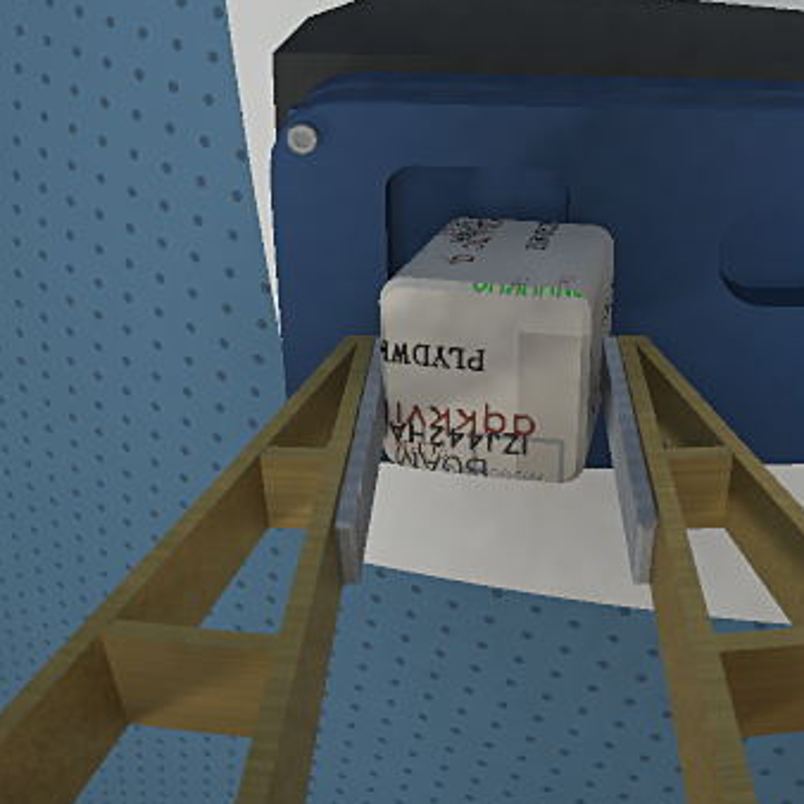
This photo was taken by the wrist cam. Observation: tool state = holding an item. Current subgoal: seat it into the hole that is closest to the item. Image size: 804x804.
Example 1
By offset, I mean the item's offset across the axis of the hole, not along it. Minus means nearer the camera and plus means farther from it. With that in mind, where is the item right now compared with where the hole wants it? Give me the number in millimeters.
+5.1 mm
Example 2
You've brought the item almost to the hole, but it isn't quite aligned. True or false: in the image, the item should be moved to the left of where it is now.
True
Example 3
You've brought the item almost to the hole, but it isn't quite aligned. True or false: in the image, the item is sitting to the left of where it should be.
False
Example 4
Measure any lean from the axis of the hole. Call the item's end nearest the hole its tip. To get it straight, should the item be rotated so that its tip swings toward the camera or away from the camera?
Toward the camera
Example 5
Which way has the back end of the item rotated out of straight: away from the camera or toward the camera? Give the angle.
Toward the camera, 8°
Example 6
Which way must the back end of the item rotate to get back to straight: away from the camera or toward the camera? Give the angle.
Away from the camera, 8°
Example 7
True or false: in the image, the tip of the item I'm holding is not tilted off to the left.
True
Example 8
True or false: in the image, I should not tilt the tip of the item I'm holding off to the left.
False
